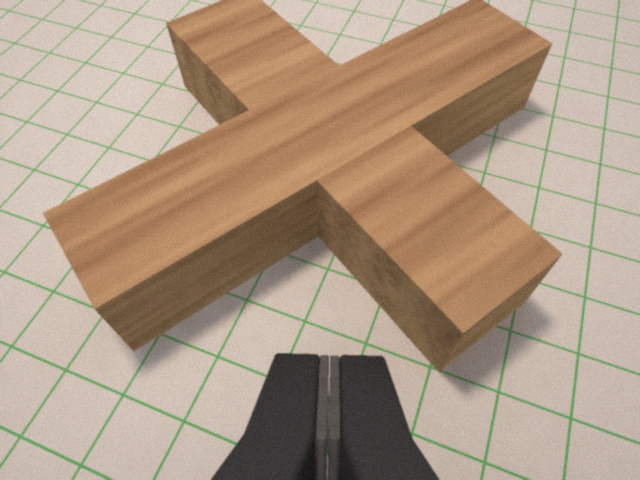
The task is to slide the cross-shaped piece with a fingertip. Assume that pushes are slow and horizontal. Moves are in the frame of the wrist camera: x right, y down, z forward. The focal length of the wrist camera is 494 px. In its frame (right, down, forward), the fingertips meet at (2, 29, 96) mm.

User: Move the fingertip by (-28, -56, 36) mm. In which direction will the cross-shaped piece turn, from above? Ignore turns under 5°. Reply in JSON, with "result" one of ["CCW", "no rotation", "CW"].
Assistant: {"result": "CW"}

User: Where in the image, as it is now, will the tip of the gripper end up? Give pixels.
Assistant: (223, 138)

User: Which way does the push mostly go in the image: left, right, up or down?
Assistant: up

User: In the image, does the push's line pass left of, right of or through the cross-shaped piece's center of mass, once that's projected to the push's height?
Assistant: Left of it
